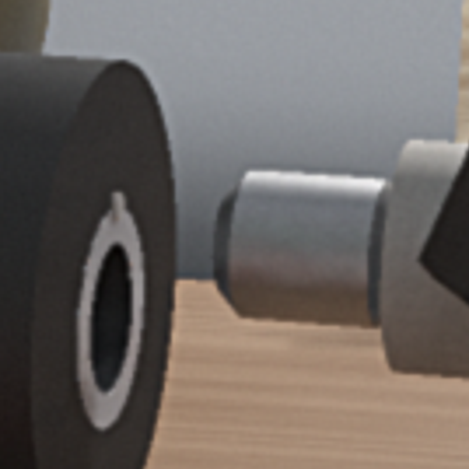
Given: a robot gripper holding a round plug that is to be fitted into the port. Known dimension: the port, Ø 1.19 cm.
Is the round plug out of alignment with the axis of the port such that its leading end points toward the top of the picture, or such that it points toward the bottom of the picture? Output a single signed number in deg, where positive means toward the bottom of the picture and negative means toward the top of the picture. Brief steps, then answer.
Leading end at (226, 242)
10 mm back along its center line: (353, 252)
If it were straight, that would be at (353, 252)
The difference has a component of 0.0 px toward the bottom of the picture
At about 13.12 px/mm, that's 0.0 / 13.12 = 0.0 mm
Its back end leans asin(0.0 / 10) = 0° that way
Answer: 0
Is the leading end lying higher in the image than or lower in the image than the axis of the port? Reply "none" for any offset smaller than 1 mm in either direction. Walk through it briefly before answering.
Leading end at (226, 242), port at (111, 318)
Gap along the axis ≈ 8.9 mm
Pushed straight in, it lands at (114, 234)
Its miss has a component of 84.1 px toward the top of the picture
Scale that way ≈ 12.9 px/mm
Offset = 84.1 / 12.9 = 6.5 mm
Answer: higher
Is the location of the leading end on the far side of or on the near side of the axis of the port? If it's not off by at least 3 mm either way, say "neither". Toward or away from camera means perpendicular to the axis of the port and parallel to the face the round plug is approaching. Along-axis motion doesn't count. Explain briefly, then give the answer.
Leading end at (226, 242), port at (111, 318)
Gap along the axis ≈ 8.9 mm
Pushed straight in, it lands at (114, 234)
Its miss has a component of 3.7 px to the near side
Scale that way ≈ 3.63 px/mm
Offset = 3.7 / 3.63 = 1.0 mm
Answer: neither
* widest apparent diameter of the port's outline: 152 px
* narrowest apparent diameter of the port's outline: 43 px
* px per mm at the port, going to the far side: 3.6
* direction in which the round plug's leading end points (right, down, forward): [-0.98, -0.08, 0.19]
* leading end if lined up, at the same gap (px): (222, 327)
